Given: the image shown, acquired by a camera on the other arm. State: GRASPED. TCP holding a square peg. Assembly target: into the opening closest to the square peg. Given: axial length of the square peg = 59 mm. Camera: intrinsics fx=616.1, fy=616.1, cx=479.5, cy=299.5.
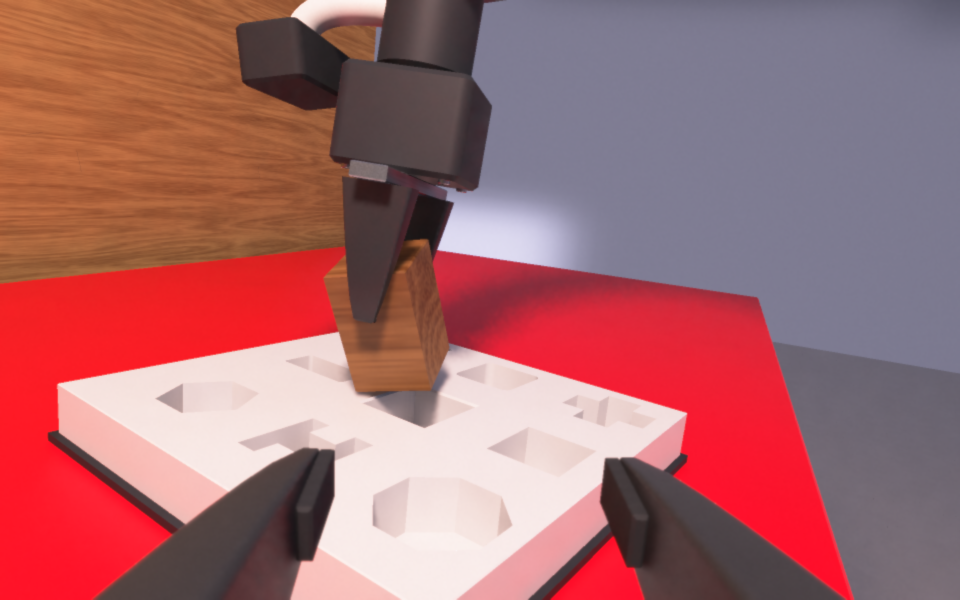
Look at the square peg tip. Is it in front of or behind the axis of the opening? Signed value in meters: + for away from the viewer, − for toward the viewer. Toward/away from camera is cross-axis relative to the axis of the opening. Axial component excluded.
0.0144

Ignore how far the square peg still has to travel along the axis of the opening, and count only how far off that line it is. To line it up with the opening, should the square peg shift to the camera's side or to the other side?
the camera's side

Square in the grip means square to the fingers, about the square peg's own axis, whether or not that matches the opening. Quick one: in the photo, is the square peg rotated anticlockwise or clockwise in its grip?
It's rotated clockwise in its grip.

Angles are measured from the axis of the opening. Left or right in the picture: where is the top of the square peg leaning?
Left

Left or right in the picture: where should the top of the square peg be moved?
Right

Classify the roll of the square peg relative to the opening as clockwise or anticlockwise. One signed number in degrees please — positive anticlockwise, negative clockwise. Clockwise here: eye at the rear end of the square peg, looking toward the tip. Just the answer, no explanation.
24

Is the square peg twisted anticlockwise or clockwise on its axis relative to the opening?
anticlockwise

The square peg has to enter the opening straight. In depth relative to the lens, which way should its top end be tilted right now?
Away from the lens

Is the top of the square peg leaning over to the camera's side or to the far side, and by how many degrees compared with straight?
To the camera's side, 14 degrees.

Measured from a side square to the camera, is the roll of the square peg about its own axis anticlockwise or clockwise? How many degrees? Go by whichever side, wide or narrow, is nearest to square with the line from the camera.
clockwise, 24 deg

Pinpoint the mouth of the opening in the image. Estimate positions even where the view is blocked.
[419, 403]

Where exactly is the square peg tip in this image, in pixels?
[404, 370]

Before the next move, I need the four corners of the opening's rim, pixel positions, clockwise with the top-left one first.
[361, 401], [416, 384], [476, 405], [424, 426]

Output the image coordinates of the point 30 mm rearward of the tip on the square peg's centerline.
[391, 314]

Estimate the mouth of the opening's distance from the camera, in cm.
28.7 cm

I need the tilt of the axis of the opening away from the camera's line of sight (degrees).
69 deg

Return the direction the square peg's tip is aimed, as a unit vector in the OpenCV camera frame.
[0.15, 0.89, 0.43]

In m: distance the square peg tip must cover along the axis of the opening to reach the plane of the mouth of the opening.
0.0108 m

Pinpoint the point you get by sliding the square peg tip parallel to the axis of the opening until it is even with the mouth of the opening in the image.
[403, 391]
